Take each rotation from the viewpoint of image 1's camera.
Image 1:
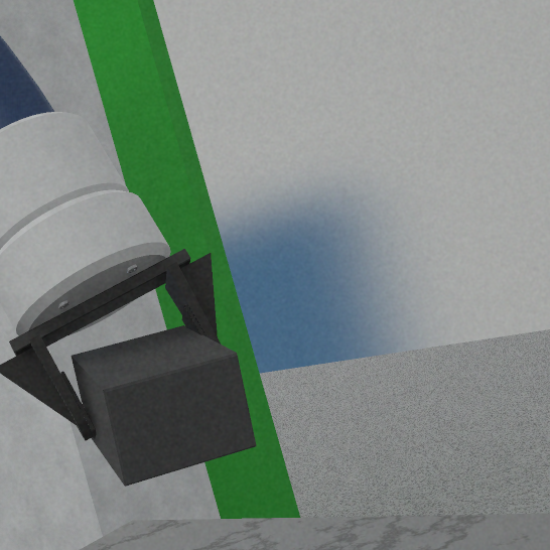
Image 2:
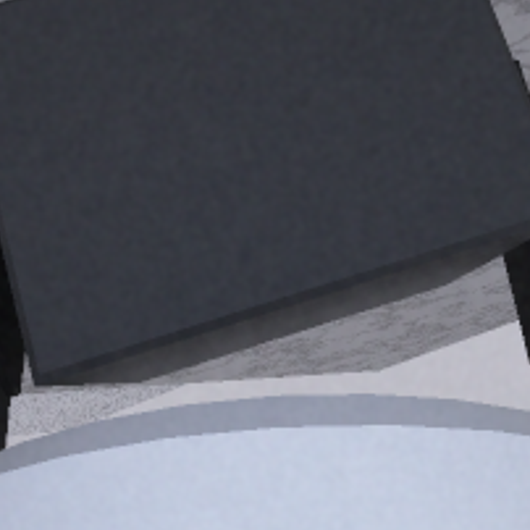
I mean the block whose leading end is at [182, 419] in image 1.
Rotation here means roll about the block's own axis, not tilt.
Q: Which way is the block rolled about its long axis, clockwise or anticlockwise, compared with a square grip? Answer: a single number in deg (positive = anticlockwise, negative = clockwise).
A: -14
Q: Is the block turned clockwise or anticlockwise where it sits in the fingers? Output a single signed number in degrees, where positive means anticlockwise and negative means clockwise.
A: -14
